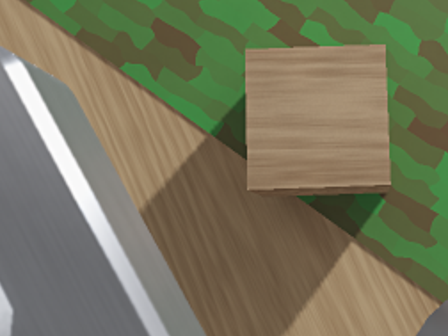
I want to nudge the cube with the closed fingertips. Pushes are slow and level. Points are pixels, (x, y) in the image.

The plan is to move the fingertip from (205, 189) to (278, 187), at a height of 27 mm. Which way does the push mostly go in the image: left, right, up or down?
right

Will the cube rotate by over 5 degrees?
Yes.
